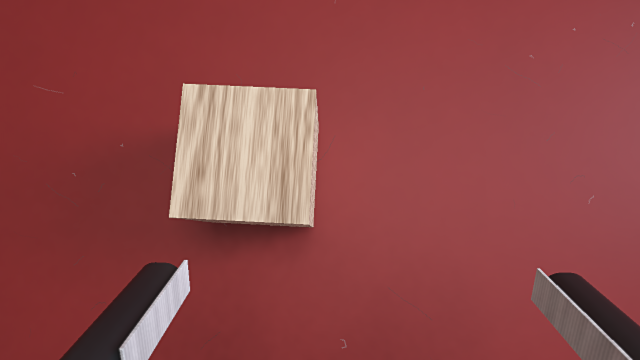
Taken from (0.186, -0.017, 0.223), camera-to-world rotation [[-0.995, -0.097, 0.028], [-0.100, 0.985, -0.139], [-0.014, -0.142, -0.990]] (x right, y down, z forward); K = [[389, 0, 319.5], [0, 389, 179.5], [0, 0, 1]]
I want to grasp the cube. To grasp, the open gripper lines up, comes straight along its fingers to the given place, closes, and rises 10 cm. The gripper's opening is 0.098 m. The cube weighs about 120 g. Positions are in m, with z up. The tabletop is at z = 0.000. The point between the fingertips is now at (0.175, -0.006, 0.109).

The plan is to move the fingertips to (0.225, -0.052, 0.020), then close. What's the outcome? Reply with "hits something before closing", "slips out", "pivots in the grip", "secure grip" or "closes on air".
secure grip

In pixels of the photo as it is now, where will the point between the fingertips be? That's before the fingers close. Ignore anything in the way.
(258, 163)

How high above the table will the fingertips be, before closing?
0.020 m

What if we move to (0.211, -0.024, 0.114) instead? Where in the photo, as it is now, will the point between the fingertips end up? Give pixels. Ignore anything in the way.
(239, 202)

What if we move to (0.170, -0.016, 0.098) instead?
(377, 245)
